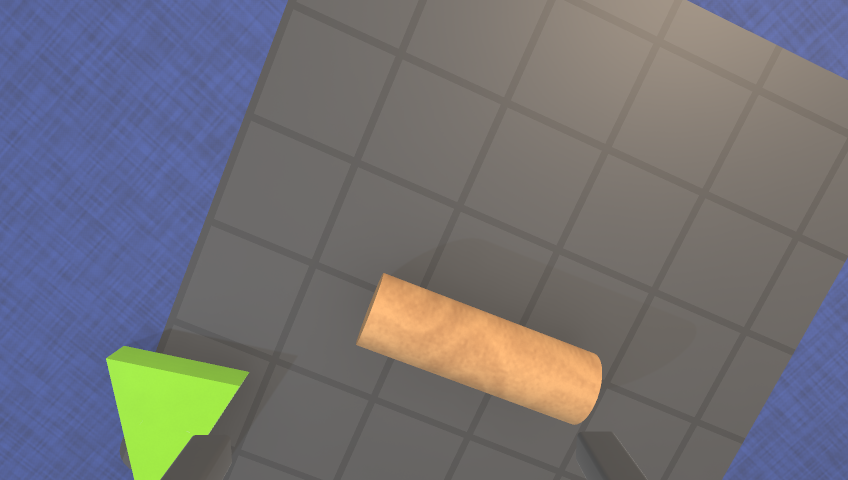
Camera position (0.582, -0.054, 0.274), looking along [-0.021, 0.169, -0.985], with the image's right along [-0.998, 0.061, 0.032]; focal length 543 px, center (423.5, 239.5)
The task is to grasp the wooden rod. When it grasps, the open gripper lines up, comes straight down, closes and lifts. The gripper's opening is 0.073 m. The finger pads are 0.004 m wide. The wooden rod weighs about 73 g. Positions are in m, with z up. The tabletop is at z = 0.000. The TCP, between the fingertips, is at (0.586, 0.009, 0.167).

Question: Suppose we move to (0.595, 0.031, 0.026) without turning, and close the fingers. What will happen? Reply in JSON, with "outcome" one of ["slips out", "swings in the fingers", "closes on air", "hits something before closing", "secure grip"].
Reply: {"outcome": "hits something before closing"}

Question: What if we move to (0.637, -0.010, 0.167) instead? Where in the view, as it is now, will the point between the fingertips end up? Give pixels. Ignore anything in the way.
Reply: (152, 381)

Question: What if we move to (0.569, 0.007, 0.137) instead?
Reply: (468, 374)

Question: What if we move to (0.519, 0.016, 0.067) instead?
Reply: (576, 314)

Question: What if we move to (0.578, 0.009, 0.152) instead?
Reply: (440, 411)

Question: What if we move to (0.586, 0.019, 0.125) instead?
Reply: (408, 401)

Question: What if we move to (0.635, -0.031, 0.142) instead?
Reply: (195, 253)
